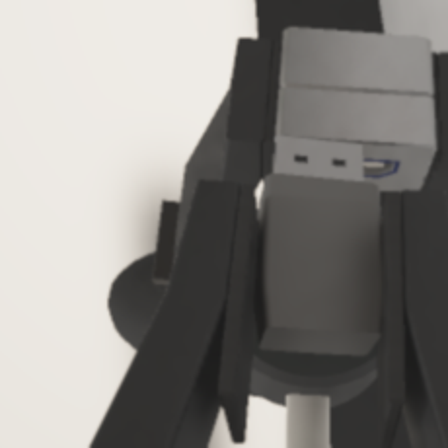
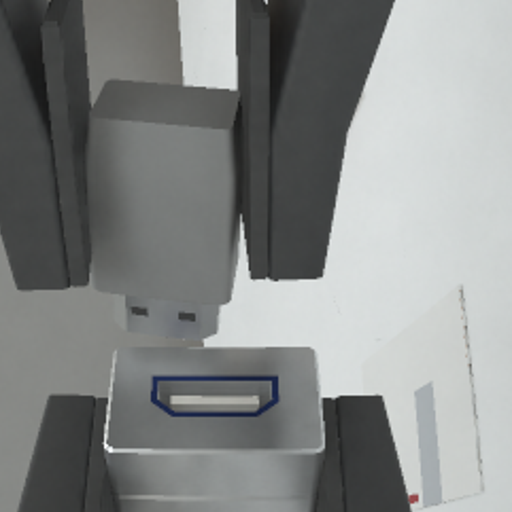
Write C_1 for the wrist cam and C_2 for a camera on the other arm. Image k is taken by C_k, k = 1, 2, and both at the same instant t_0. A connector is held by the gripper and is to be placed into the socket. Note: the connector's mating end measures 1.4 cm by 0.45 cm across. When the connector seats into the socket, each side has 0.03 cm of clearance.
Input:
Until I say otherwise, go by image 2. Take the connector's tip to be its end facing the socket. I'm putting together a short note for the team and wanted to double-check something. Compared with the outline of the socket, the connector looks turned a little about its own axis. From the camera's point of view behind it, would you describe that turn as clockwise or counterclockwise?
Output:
Clockwise
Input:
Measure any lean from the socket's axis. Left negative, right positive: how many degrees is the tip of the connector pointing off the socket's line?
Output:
-2°
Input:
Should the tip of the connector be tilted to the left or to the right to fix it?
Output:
The tip should be tilted to the right.
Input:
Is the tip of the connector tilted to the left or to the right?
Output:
The tip is tilted to the left.
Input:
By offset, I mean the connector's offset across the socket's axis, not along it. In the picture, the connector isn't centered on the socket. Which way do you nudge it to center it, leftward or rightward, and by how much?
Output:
Rightward, 6 mm
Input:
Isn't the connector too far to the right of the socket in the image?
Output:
No
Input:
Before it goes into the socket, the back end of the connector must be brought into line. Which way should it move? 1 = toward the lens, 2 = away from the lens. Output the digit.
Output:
1
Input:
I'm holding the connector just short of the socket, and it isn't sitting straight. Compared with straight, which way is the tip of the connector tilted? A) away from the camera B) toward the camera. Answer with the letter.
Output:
B
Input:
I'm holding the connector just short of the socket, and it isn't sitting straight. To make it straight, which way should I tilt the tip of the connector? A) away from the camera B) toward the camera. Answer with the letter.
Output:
A
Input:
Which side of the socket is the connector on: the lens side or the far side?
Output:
the far side
